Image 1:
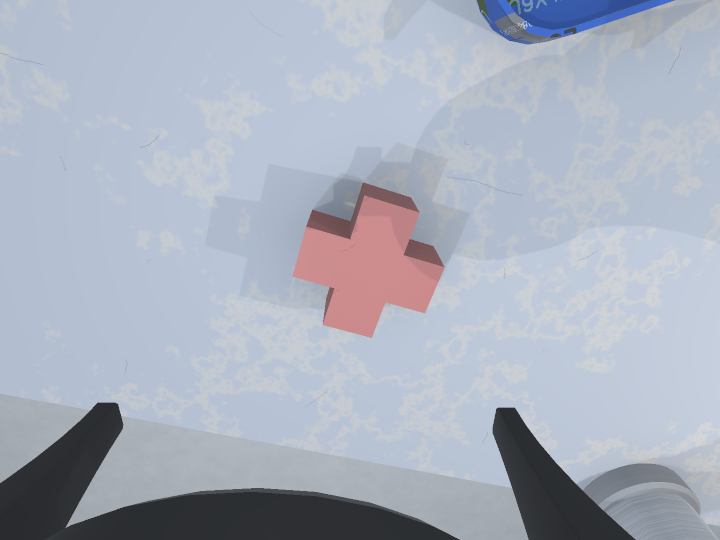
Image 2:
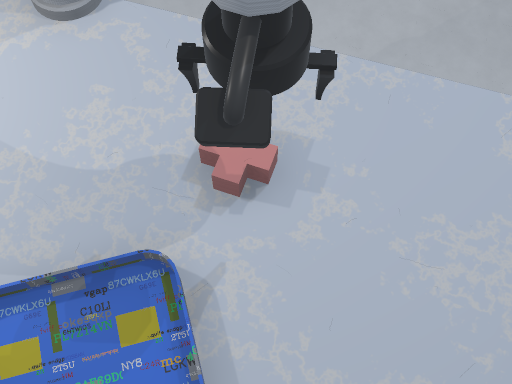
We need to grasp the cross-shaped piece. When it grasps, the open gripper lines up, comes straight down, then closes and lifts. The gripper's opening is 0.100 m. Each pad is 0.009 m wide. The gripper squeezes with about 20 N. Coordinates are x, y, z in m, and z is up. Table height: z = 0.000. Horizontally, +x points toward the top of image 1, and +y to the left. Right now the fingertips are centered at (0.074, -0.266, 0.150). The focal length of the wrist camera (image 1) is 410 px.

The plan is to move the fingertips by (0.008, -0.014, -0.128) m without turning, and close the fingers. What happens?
It's held firmly, and lifts cleanly.
